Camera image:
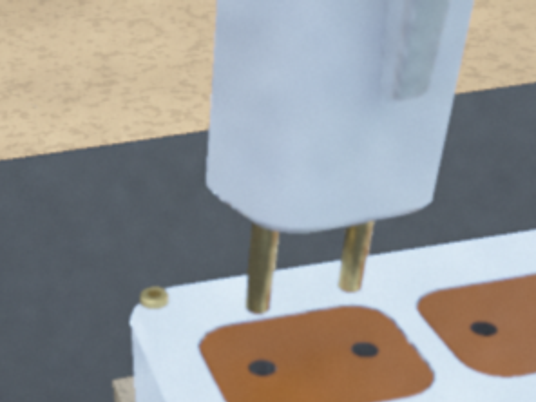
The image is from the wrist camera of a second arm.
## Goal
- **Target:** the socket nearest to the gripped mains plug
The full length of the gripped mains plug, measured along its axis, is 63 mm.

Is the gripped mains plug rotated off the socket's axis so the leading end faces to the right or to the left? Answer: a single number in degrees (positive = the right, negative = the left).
-2
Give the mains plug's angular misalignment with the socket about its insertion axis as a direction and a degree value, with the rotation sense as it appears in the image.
anticlockwise 13 deg
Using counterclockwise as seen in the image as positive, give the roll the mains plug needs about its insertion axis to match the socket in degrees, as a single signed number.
-13
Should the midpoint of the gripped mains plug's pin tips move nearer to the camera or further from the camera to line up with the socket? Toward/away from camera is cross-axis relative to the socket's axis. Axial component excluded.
Nearer
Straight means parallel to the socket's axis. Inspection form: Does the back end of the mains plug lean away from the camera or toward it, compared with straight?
The back end leans 5° away from the camera.
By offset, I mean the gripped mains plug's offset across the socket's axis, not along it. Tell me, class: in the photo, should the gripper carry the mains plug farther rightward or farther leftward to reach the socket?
It should carry it farther rightward.
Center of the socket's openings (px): (314, 358)
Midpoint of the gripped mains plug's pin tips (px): (304, 299)
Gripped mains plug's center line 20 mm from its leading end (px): (320, 181)
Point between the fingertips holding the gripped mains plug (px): (337, 71)
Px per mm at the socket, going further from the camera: 3.3
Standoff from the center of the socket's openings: 9.3 mm
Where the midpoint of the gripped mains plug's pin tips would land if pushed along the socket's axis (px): (299, 346)
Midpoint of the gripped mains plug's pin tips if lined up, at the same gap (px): (319, 311)
